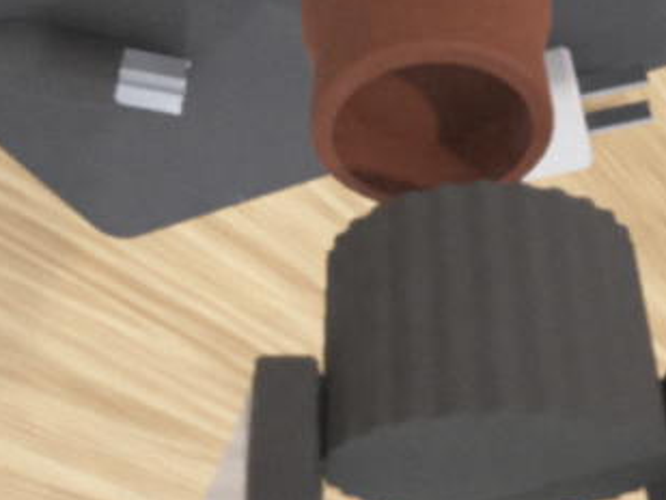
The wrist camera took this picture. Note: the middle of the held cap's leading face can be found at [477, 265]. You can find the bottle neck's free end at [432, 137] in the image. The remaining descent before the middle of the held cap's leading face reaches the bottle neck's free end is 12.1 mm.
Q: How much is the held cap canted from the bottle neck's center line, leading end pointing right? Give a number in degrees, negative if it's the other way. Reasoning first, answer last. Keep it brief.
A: Leading end at [477, 265]
20 mm back along its center line: [491, 447]
If it were straight, that would be at [494, 438]
The difference has a component of 3.7 px left
At about 10.47 px/mm, that's 3.7 / 10.47 = 0.4 mm
Its rear end leans asin(0.4 / 20) = 1° that way, so its leading end points right
Answer: 1

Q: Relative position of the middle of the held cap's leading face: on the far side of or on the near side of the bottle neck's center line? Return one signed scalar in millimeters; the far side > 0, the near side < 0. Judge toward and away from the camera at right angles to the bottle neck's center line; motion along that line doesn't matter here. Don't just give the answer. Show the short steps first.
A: Leading end at [477, 265], bottle neck at [432, 137]
Gap along the axis ≈ 12.1 mm
Pushed straight on, it lands at [469, 181]
Its miss has a component of 47.2 px to the far side
Scale that way ≈ 5.73 px/mm
Offset = 47.2 / 5.73 = 8.2 mm
Answer: 8.2

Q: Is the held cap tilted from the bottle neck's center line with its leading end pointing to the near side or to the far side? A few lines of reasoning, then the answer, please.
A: If it were straight, the held cap would be seen about 55° from end-on
It's seen about 62° from end-on
Its rear end leans 62 - 55 = 7° to the far side, so its leading end points to the near side
Answer: Near side

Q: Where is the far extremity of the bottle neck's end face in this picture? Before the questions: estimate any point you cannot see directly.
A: [439, 210]

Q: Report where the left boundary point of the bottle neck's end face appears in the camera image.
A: [316, 146]

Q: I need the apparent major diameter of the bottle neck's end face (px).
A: 236

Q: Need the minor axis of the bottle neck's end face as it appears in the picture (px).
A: 162

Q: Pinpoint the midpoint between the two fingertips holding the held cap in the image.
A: [486, 389]

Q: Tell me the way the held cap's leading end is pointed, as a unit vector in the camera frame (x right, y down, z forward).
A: [0.00, -0.81, 0.58]
